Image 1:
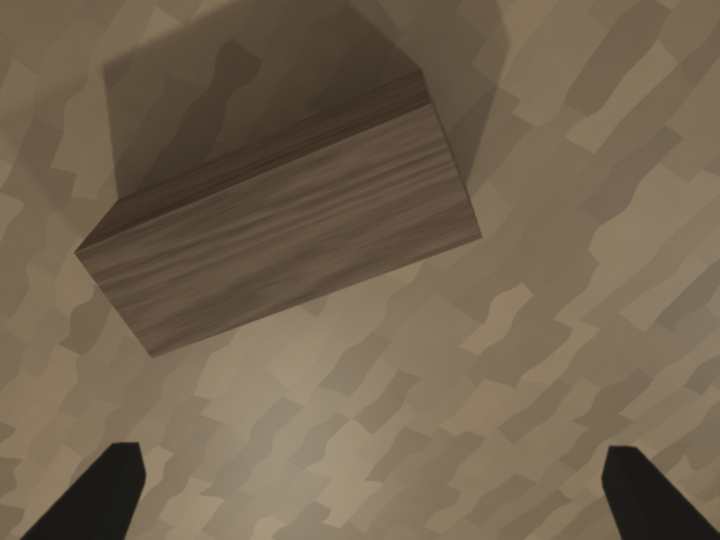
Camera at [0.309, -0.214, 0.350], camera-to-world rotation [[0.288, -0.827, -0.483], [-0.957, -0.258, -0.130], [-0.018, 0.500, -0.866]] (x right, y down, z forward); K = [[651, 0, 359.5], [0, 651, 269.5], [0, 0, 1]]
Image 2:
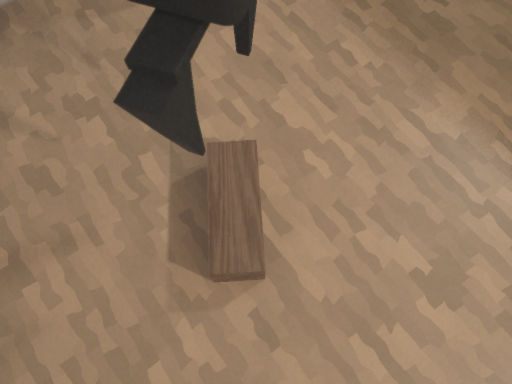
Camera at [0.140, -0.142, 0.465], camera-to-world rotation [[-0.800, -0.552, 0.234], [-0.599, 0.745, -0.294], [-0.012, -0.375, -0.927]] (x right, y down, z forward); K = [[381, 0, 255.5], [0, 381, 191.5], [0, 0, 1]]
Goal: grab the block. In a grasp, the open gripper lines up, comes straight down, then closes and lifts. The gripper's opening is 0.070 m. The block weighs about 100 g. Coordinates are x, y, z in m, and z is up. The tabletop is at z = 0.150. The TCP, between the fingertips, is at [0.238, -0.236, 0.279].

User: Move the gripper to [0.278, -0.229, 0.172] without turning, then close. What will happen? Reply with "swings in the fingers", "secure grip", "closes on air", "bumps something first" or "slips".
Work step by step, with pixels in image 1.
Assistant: Open fingertips: [260, 45] and [525, 43]
Their height above the table: 0.022 m
Way in: clear.
Between the pads: nothing. They close 0.007 m to the side of it.
Answer: closes on air
